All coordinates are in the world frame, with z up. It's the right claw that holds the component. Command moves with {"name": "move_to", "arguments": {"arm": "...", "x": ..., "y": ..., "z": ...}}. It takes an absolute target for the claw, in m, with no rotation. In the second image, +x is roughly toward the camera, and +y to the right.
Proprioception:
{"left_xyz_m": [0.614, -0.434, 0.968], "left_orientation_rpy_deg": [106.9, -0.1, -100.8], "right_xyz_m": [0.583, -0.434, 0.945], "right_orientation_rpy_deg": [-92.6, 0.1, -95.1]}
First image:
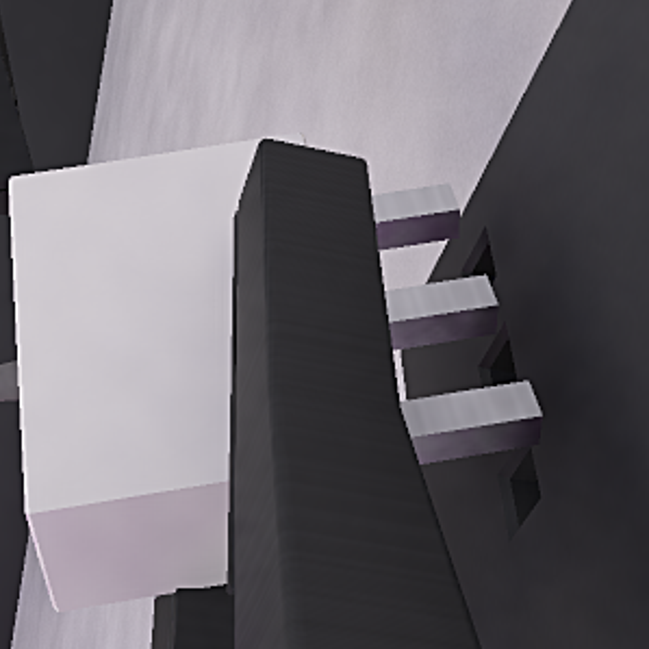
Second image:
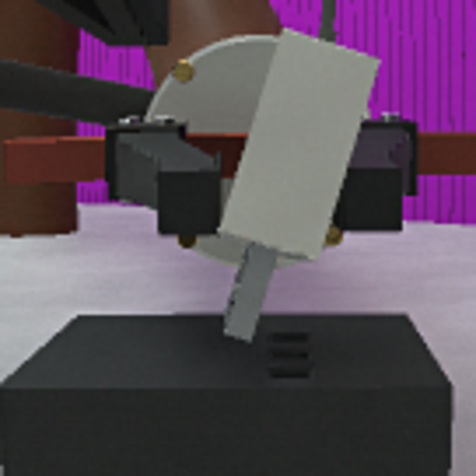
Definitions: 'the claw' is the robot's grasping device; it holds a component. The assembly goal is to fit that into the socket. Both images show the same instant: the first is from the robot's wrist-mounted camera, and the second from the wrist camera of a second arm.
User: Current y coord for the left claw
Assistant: -0.434 m

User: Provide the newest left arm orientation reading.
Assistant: [106.9, -0.1, -100.8]
